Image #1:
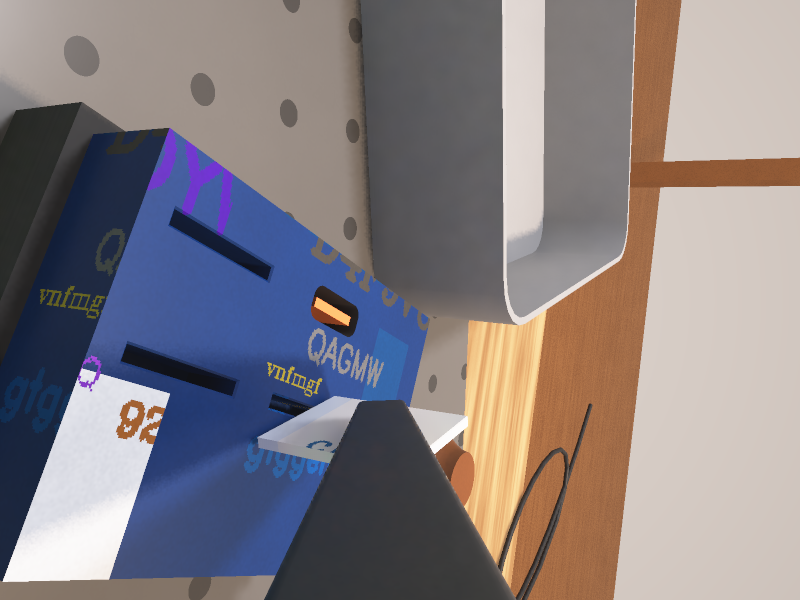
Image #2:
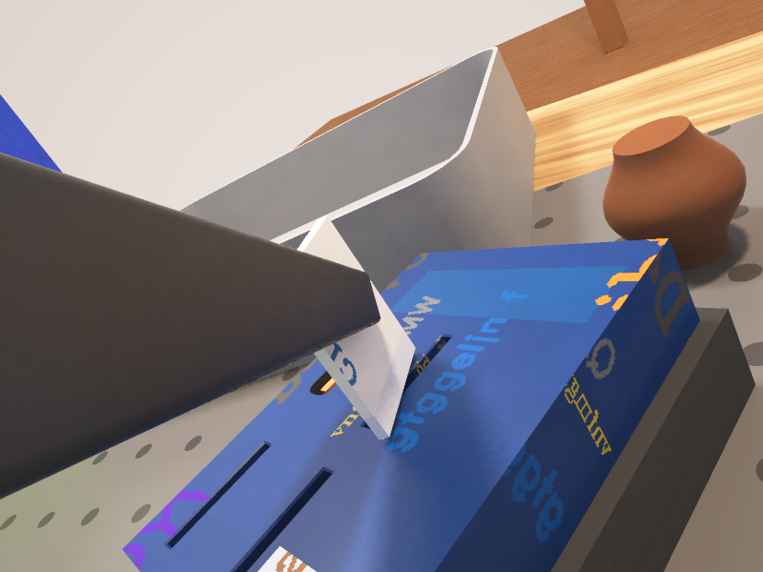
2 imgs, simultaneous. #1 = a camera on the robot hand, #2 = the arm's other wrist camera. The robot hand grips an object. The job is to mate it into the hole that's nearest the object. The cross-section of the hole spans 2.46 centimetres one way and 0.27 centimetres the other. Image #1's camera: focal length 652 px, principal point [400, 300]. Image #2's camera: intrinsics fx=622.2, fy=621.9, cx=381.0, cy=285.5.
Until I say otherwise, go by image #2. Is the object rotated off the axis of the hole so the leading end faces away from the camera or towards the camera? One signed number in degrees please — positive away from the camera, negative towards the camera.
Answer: -1
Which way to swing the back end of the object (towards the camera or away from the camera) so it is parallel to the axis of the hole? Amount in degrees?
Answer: Towards, 1 deg
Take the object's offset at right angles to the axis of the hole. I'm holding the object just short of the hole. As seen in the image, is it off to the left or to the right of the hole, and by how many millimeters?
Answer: To the left, 2.6 mm
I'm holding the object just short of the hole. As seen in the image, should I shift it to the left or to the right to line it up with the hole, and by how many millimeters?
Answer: To the right, 2.6 mm
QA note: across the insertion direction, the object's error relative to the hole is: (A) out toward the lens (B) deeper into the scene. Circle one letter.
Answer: A
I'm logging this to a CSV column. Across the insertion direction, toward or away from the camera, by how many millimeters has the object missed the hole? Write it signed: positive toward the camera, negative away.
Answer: 3.6
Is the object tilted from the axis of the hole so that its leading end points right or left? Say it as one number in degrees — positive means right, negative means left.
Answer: 2
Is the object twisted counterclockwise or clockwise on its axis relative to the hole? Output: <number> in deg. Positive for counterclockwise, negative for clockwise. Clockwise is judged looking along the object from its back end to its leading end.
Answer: 31
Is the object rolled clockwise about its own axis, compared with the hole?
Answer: No
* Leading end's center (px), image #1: [298, 419]
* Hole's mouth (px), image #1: [308, 413]
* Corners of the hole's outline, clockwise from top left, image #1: [273, 394], [341, 417], [338, 429], [269, 408]
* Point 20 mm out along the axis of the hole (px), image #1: [390, 430]
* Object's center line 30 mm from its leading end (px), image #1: [429, 443]
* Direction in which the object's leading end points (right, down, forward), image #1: [-0.85, -0.05, 0.52]
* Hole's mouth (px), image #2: [408, 378]
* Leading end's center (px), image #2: [399, 390]
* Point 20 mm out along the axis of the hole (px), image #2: [354, 295]
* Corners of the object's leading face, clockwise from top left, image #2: [407, 351], [416, 348], [390, 437], [379, 440]
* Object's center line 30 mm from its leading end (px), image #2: [306, 259]
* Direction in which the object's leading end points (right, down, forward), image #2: [0.52, 0.78, 0.36]
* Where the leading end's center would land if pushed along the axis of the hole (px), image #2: [402, 394]
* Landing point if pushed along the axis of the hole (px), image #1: [294, 418]
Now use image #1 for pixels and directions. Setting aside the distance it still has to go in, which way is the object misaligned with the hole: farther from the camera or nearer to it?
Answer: Nearer
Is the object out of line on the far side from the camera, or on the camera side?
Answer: On the camera side, 4.1 mm.
